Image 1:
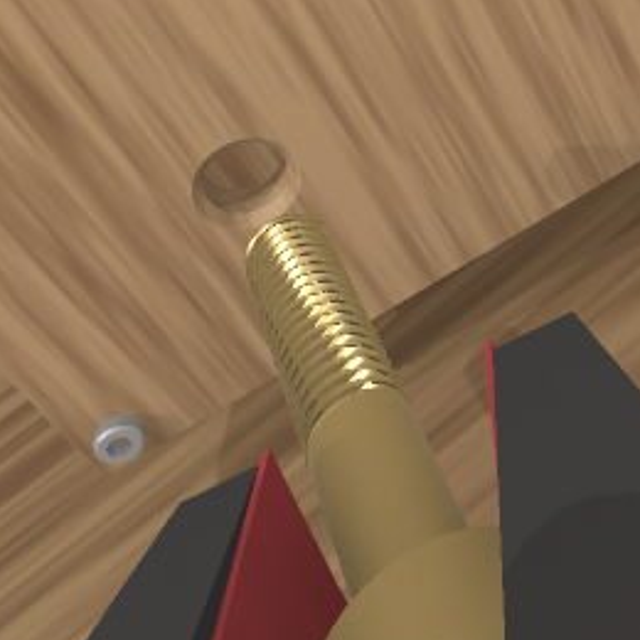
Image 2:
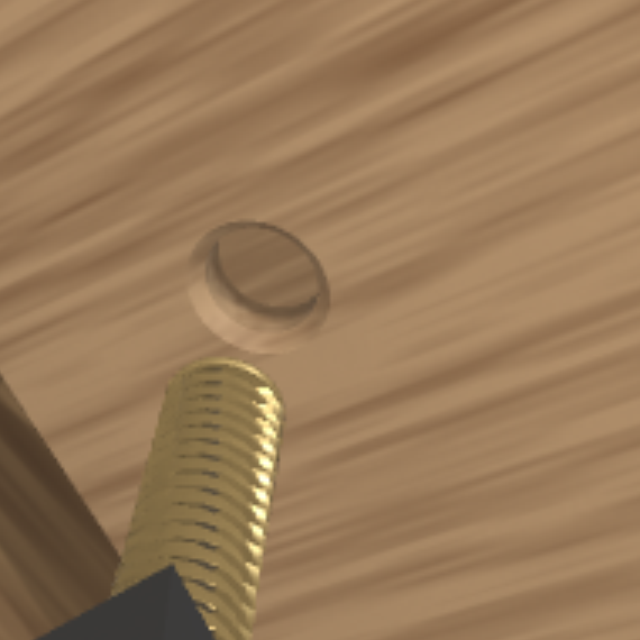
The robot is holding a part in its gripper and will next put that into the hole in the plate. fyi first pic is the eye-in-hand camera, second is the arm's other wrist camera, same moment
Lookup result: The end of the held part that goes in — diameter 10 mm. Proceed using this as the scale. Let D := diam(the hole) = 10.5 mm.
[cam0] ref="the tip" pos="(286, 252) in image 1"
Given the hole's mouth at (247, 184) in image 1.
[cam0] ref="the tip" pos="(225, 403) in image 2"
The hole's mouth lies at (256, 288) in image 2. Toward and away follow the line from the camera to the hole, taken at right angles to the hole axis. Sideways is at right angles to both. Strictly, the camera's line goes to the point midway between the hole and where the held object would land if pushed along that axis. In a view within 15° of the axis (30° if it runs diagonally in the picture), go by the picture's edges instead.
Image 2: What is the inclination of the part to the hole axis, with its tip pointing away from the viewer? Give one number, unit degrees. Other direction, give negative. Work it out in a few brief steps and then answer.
Tip at (225, 403)
10 mm back along its center line: (206, 493)
If it were straight, that would be at (188, 480)
The difference has a component of 3.3 px away from the viewer
At about 10.63 px/mm, that's 3.3 / 10.63 = 0.3 mm
Its rear end leans asin(0.3 / 10) = 2° that way, so its tip points toward the viewer
Answer: -2
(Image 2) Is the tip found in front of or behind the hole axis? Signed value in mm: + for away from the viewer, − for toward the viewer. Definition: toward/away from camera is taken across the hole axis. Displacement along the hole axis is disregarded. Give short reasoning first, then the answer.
Image 2: tip at (225, 403), hole at (256, 288)
Image 1: tip at (286, 252), hole at (247, 184)
Let g be the gap along the axis, d the offset away from image 2's camera, and s the offset to the right in image 2
s ≈ 1.9 mm
In image 2 it looks 9.2 mm out along the axis: 0.55 g + 0.83 d - 0.01 s = 9.2
In image 1 it looks 3.1 mm across the axis (right is positive): 0.84 d + 0.55 s = 3.1
Solving: g = 13.1 mm, d = 2.4 mm
Answer: 2.4
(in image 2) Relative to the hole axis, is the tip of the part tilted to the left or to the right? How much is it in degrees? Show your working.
Tip at (225, 403)
10 mm back along its center line: (206, 493)
If it were straight, that would be at (188, 480)
The difference has a component of 21.7 px to the right
At about 13.72 px/mm, that's 21.7 / 13.72 = 1.6 mm
Its rear end leans asin(1.6 / 10) = 9° that way, so its tip points to the left
Answer: Left, 9°
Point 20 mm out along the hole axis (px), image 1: (265, 308)
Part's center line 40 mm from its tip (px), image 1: (411, 563)
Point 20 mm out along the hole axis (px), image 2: (189, 420)
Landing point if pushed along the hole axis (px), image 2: (265, 319)
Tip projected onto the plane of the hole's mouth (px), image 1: (272, 177)
